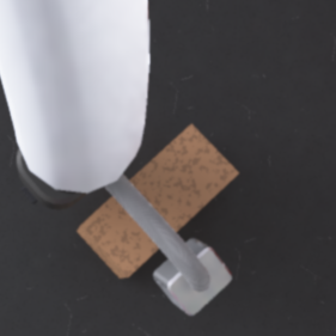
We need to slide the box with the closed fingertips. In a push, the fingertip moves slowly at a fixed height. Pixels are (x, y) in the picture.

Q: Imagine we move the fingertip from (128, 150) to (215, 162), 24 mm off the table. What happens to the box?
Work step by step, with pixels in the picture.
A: In the picture, it goes mostly right.
The center of mass is at (154, 203).
The push's line passes above the center of mass.
Pushing right, above the center of mass, turns it clockwise.
Answer: It slides, and turns clockwise by about 35° (seen from above).
